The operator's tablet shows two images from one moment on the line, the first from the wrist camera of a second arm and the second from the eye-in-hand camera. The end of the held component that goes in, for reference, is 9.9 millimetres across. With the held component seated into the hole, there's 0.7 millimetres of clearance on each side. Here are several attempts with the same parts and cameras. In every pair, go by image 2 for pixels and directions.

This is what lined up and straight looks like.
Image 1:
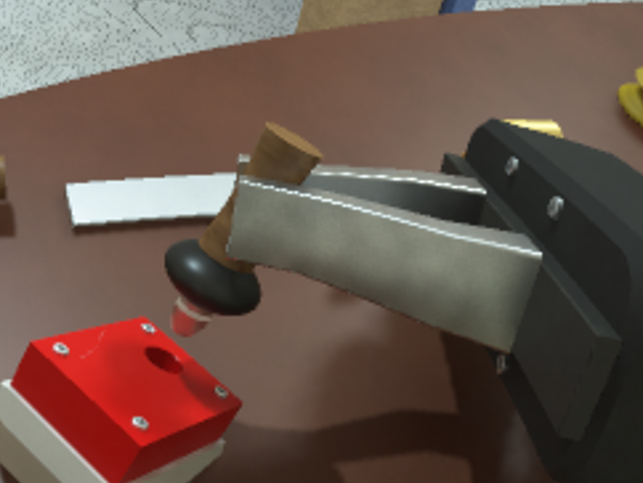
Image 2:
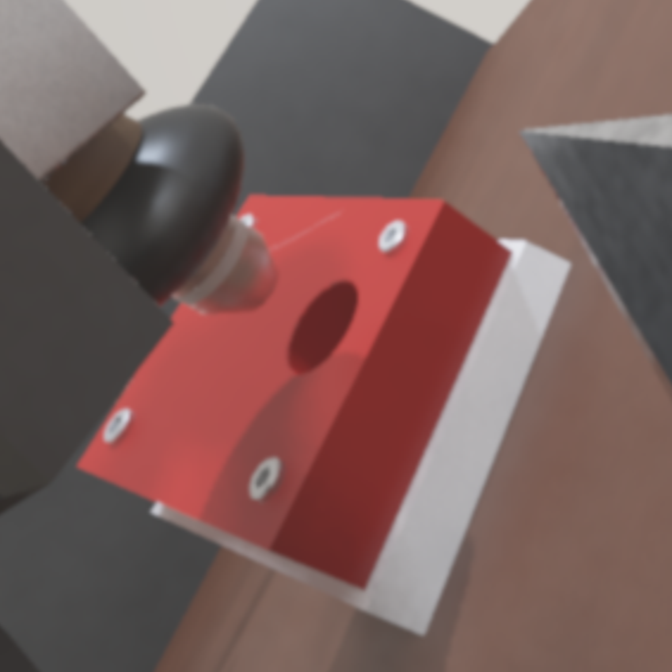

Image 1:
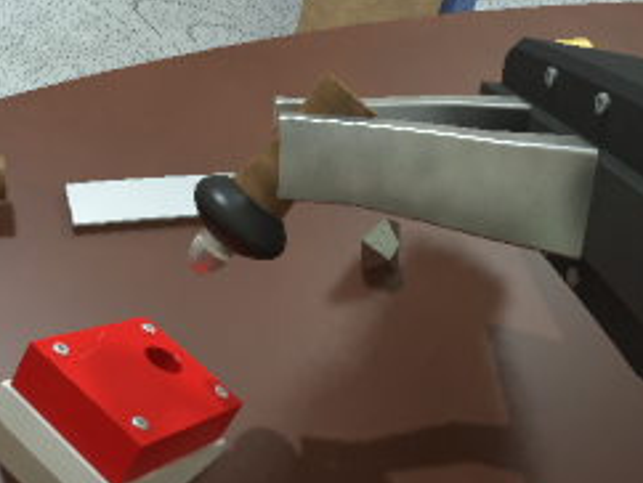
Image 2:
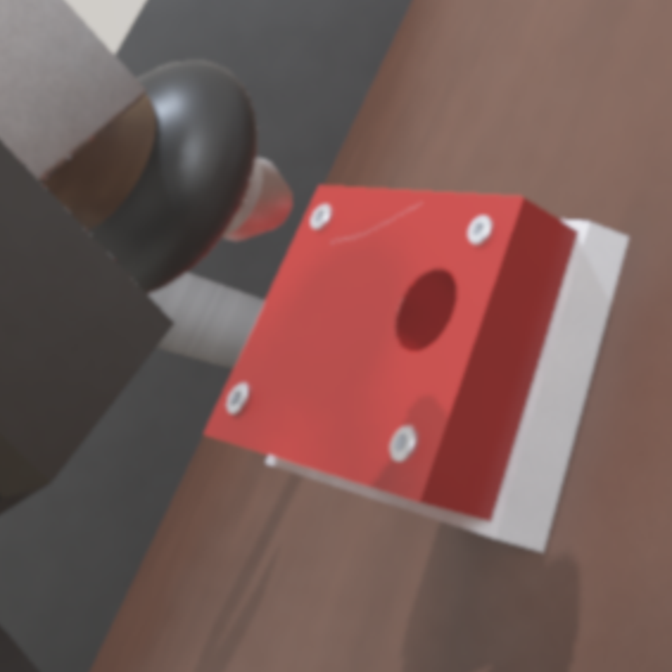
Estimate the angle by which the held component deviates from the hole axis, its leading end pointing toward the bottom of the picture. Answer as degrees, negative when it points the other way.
-7

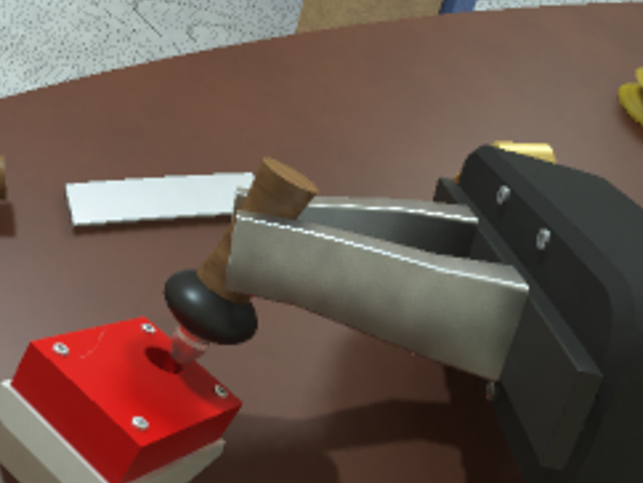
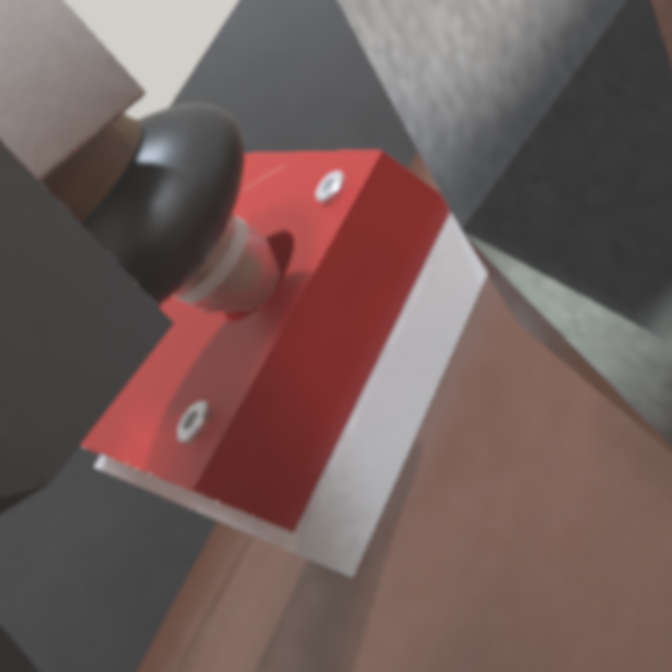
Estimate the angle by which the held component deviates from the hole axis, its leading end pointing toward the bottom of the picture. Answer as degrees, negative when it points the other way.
0
